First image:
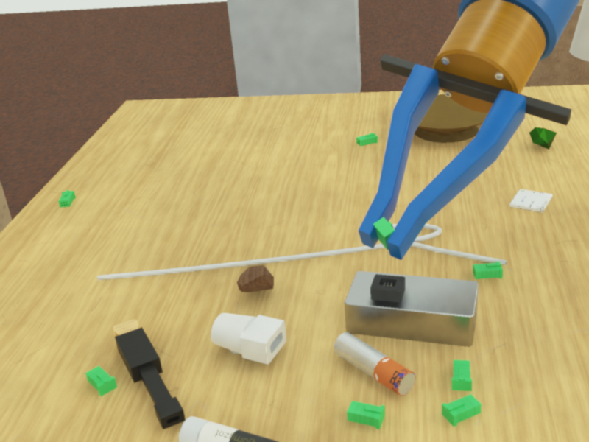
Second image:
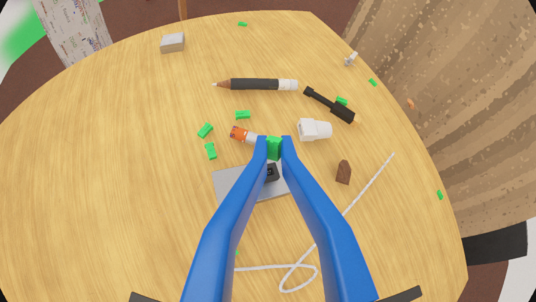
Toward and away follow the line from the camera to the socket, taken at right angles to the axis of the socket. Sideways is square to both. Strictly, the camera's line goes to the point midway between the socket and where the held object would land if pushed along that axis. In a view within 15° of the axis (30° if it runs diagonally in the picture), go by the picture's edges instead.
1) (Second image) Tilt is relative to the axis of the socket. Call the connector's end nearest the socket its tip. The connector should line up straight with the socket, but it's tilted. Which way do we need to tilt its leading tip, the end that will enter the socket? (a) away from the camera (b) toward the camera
a
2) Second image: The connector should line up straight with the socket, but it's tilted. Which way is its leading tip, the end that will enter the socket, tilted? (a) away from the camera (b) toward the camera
b
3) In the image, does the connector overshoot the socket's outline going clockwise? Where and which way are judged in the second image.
Yes.
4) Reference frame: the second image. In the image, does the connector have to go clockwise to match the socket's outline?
No.
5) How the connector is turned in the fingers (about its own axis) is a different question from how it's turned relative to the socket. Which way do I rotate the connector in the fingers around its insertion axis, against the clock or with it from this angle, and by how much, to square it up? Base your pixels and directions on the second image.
Against the clock, 27°
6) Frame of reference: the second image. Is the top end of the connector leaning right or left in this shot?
Left.
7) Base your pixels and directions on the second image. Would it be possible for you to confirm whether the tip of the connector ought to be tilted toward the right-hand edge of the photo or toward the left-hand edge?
It ought to be tilted toward the left-hand edge.
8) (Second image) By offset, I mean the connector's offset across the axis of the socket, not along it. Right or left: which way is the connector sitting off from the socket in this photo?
left
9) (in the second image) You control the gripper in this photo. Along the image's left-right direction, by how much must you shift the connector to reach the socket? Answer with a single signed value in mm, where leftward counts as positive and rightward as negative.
-1.7 mm
